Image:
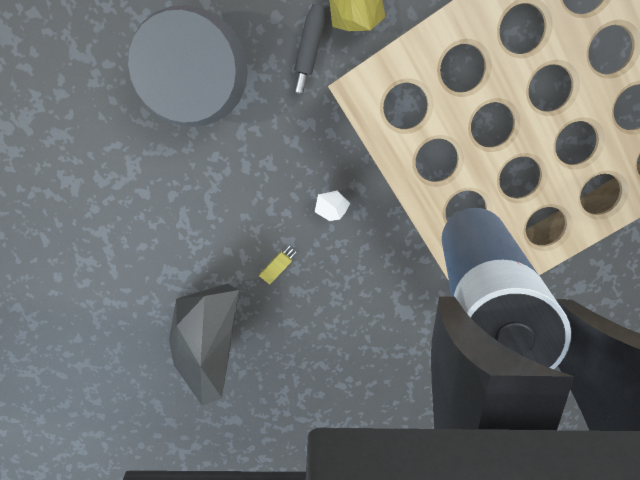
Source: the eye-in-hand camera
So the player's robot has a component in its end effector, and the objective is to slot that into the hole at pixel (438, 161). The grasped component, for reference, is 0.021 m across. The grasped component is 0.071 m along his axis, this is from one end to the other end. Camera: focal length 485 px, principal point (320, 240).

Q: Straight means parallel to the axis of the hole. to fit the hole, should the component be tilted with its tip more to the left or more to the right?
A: left
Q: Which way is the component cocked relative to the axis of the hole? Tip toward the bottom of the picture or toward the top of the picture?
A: down
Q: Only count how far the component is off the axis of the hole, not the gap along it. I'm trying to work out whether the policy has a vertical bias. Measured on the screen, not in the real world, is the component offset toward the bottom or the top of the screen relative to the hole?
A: Bottom
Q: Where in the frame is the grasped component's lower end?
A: (473, 238)
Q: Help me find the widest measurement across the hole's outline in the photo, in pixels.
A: 46 px
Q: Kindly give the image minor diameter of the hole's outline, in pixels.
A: 42 px
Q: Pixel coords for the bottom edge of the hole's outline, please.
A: (436, 182)
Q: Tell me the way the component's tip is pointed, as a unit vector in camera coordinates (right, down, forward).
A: [0.18, -0.29, 0.94]
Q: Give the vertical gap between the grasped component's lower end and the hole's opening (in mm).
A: 84 mm
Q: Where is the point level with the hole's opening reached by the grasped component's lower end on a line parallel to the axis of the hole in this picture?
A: (417, 185)
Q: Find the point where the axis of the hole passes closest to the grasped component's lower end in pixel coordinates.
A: (505, 203)
